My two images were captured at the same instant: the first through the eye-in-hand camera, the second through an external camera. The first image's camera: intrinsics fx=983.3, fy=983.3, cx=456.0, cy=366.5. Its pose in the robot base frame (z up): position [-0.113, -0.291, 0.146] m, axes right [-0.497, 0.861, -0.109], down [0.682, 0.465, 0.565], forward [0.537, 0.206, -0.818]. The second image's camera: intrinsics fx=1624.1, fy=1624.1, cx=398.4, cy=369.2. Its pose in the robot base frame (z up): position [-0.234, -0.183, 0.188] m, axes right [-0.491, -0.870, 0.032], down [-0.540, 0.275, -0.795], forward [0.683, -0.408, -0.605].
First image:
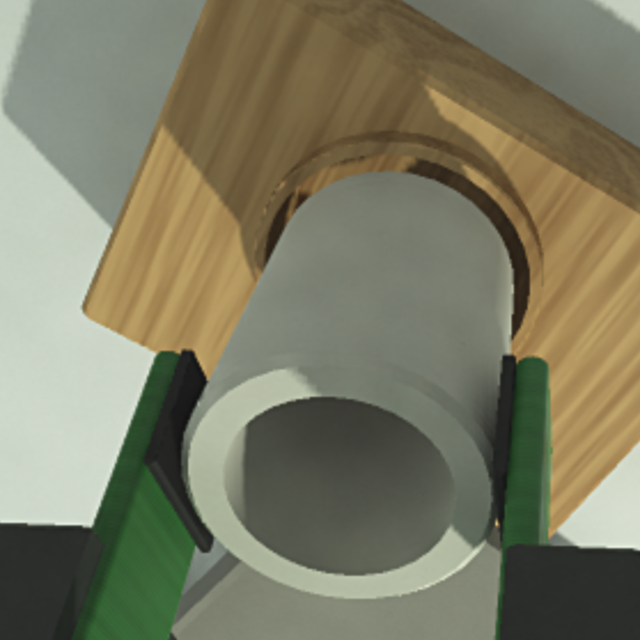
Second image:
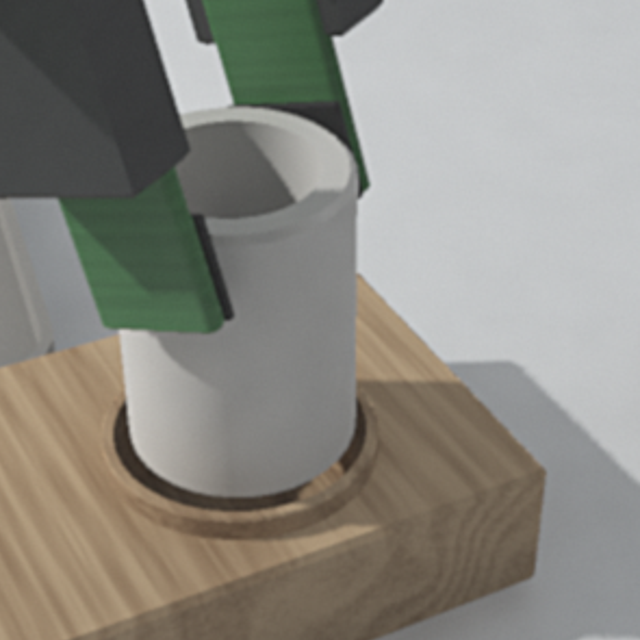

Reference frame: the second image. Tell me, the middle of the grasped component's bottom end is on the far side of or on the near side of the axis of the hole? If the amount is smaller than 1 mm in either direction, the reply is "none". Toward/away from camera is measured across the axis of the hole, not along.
none
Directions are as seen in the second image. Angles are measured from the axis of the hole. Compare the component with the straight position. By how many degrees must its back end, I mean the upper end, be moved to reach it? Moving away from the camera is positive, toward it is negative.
+2°
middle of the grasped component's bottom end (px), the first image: (393, 283)
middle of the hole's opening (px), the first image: (396, 281)
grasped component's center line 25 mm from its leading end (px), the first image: (371, 368)
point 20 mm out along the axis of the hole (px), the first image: (374, 346)
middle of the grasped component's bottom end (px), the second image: (243, 419)
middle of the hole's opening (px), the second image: (240, 426)
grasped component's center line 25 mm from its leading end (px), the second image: (237, 306)
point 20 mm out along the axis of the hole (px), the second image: (237, 335)
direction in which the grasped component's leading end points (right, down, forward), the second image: [-0.03, 0.77, 0.63]
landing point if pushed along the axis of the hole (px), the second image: (243, 427)
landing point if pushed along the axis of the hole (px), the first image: (395, 277)
